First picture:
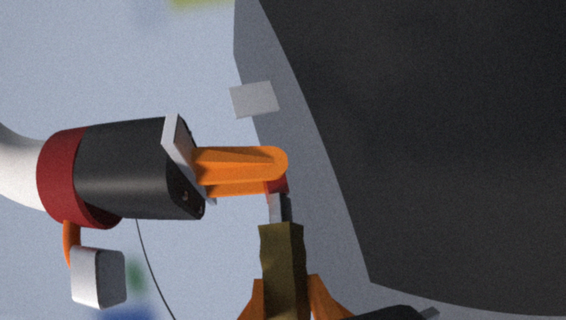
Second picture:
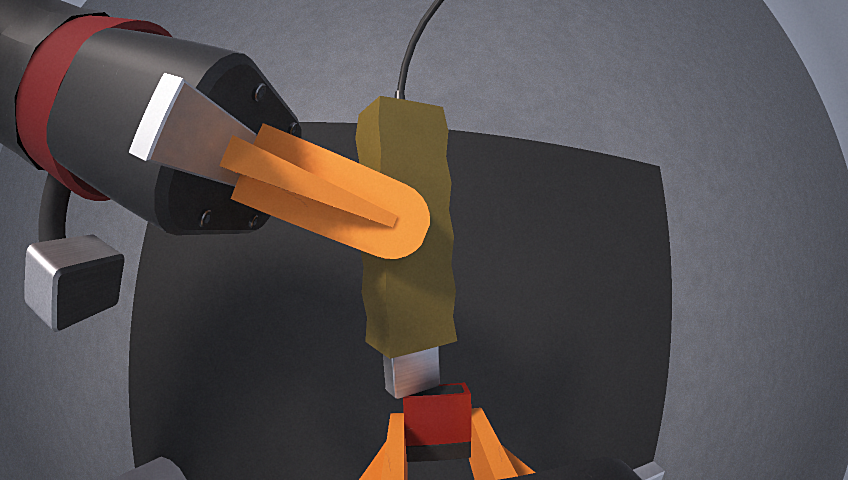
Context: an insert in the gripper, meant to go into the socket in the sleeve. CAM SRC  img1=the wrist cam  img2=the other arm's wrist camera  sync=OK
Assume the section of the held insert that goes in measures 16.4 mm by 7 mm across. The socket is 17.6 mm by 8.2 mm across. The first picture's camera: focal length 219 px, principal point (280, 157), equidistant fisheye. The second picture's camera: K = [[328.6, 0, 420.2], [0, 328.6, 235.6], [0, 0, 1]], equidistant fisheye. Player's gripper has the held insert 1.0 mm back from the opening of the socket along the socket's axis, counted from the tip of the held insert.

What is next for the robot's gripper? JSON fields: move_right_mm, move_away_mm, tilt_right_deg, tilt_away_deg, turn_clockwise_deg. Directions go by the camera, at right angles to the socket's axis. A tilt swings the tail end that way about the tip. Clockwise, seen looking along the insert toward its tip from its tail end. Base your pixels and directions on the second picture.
{"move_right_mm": 7.1, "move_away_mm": -0.1, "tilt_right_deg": 0, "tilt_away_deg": 8, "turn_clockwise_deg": 29}
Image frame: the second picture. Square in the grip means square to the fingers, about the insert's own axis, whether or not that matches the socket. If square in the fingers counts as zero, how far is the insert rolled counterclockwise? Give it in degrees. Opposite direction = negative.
+26
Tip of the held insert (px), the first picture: (279, 196)
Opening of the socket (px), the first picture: (277, 198)
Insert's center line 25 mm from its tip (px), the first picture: (283, 242)
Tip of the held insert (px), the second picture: (413, 388)
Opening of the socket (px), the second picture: (435, 390)
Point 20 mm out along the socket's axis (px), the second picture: (433, 330)
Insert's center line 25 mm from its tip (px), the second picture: (409, 313)
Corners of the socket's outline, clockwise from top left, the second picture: (408, 387), (461, 384), (465, 392), (408, 396)
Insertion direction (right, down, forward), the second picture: [0.04, 0.99, -0.11]
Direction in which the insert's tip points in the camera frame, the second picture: [0.04, 1.00, 0.02]
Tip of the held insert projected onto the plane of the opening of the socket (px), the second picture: (413, 391)
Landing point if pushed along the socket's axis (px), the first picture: (279, 194)
